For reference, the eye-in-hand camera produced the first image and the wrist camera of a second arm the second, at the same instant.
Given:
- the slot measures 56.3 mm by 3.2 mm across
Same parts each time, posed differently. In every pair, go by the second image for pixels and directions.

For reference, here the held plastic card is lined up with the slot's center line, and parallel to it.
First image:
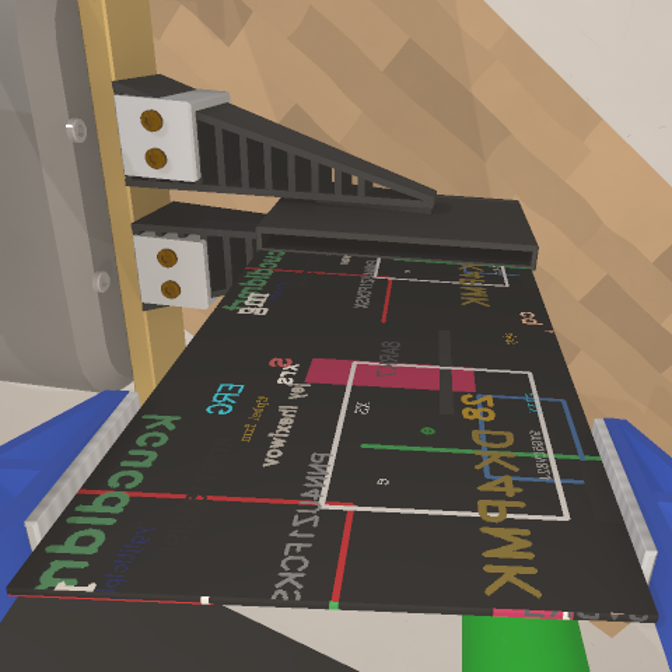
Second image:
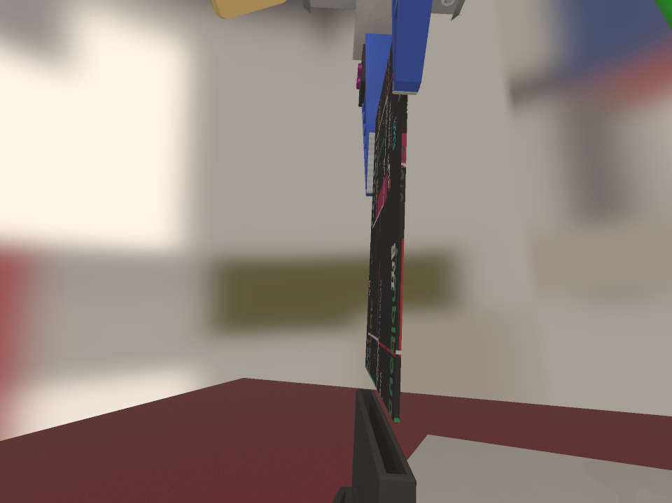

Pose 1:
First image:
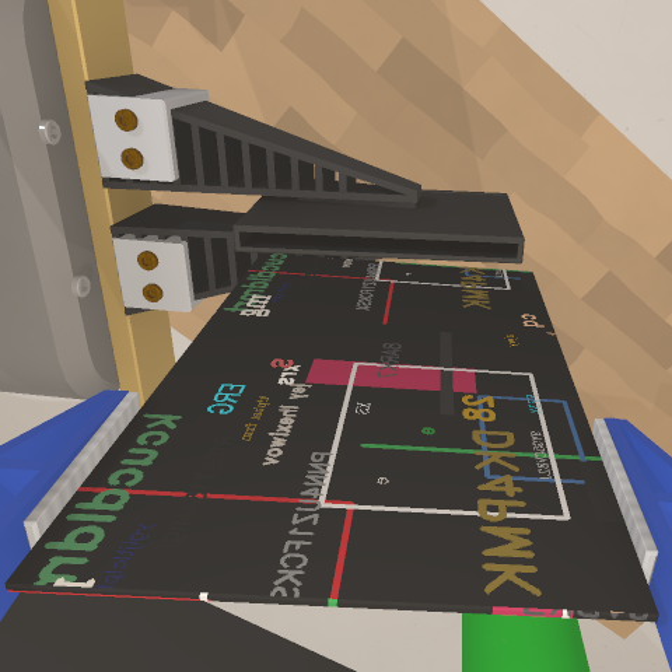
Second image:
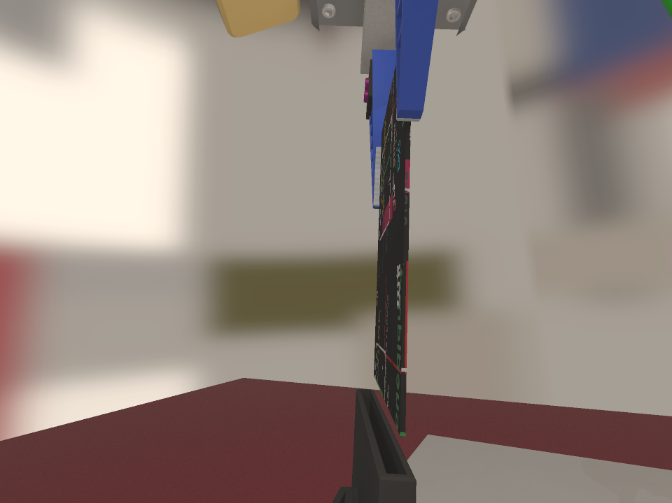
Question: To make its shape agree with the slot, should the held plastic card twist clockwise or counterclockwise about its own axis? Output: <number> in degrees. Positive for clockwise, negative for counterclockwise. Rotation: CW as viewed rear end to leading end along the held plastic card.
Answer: -2

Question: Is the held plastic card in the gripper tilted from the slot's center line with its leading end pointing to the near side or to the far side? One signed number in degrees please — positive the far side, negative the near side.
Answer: 0

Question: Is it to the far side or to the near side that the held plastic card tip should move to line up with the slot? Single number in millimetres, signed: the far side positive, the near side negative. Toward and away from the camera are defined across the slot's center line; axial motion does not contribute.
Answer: -4.3

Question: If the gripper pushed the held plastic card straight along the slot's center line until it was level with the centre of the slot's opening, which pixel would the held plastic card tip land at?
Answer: (384, 412)

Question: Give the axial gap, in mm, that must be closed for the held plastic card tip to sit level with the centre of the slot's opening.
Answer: 3.7 mm

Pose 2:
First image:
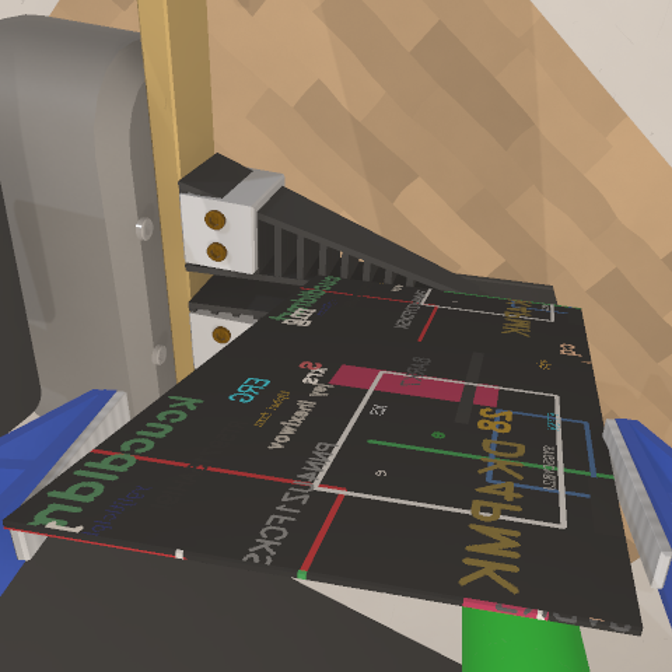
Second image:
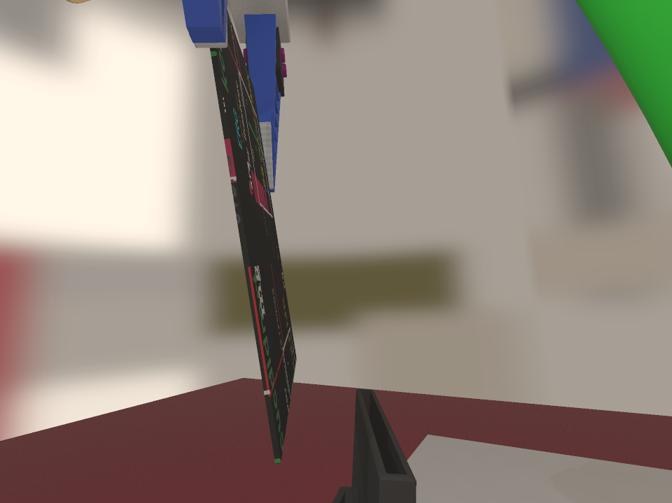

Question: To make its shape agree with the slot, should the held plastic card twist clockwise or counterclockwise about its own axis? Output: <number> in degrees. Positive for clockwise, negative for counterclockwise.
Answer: 4

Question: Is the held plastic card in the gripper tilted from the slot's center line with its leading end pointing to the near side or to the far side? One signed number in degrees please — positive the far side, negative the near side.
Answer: 9

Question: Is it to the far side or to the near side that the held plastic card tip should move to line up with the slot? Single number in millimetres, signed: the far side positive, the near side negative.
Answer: 2.4

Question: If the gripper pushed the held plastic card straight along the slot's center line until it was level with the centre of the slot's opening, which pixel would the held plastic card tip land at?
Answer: (288, 414)

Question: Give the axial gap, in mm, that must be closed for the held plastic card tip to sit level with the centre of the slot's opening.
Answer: 4.5 mm
